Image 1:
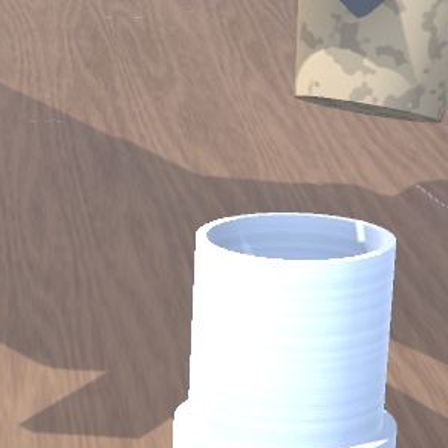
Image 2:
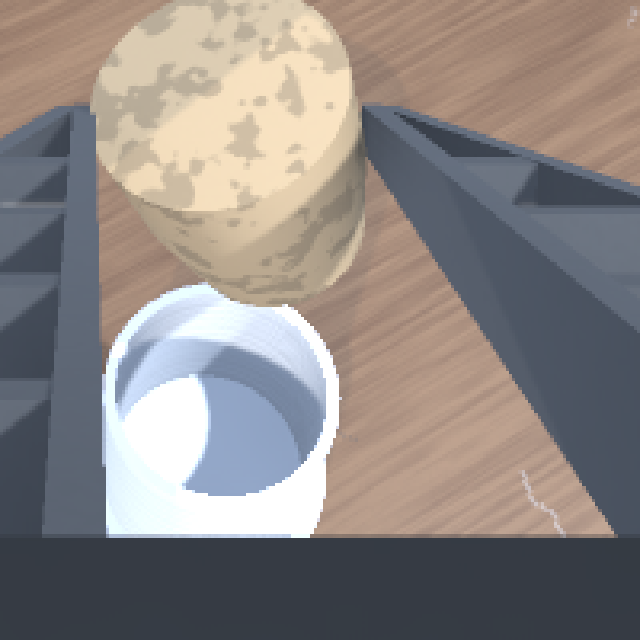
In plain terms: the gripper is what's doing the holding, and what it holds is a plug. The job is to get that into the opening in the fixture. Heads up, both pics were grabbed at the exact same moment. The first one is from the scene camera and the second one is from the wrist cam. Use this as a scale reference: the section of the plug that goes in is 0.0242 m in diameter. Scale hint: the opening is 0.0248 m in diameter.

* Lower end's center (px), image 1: (367, 109)
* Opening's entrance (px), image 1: (295, 236)
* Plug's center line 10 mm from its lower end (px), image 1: (383, 35)
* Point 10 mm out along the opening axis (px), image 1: (299, 167)
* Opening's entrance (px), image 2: (221, 391)
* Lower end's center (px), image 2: (275, 226)
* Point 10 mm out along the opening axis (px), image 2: (228, 357)
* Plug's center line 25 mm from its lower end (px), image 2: (220, 102)
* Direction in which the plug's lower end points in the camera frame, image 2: [0.31, 0.57, 0.77]
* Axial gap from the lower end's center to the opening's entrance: 20.3 mm
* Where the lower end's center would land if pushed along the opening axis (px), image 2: (257, 303)
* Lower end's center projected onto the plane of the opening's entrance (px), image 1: (357, 255)
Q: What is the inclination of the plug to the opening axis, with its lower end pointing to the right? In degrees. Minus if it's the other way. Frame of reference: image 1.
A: -9
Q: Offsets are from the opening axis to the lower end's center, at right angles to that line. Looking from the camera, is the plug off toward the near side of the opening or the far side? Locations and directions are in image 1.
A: Near side
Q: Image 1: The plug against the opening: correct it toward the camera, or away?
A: away
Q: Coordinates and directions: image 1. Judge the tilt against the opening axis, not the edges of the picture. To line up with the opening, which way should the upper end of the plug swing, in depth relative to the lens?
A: Toward the lens
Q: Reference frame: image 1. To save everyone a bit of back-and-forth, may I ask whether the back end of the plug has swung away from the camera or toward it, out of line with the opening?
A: Away
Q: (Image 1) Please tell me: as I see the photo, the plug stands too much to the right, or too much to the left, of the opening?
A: Too much to the right
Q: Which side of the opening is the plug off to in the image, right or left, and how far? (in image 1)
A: Right, 8.6 mm
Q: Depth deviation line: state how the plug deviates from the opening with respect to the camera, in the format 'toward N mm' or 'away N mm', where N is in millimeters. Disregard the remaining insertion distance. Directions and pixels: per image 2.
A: away 11.9 mm
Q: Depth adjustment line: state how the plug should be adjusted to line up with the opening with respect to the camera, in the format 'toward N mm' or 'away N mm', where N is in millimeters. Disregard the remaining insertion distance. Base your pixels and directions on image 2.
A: toward 11.9 mm
